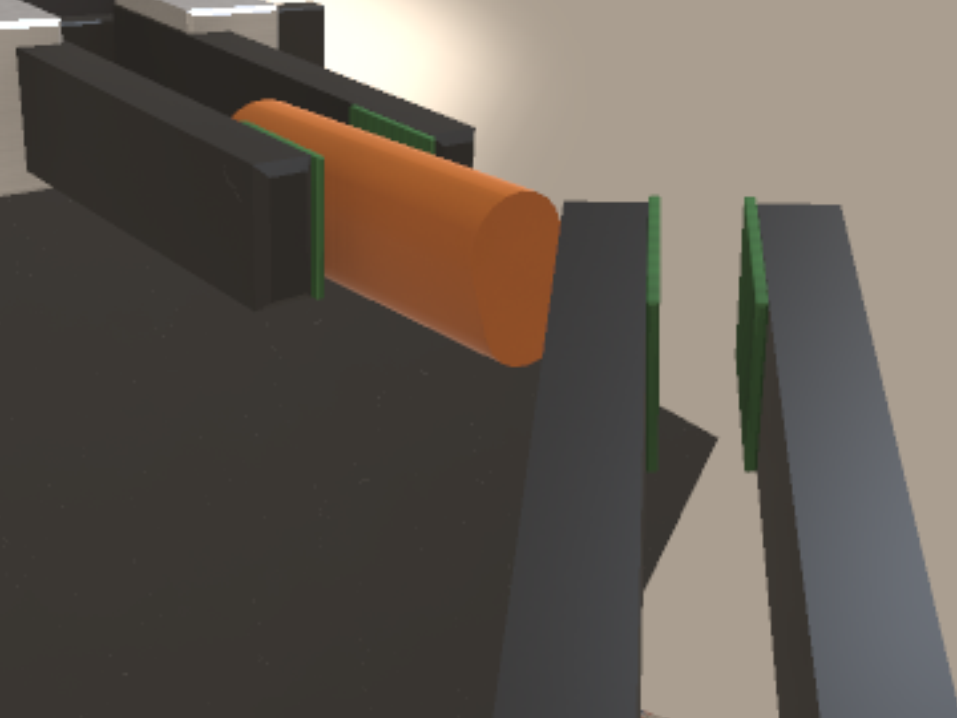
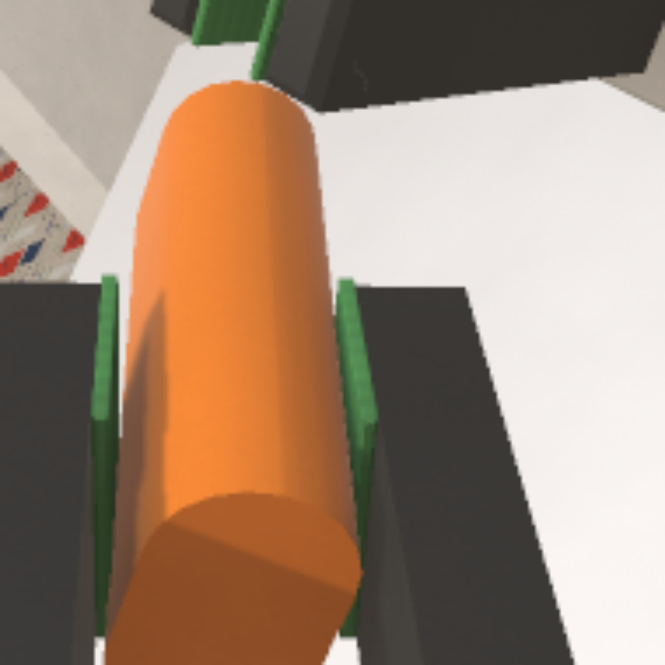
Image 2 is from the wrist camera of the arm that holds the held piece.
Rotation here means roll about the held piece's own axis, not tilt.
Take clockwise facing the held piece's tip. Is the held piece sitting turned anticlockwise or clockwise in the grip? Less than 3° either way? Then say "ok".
Anticlockwise
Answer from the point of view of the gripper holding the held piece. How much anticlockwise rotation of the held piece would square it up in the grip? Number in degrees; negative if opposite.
15.0
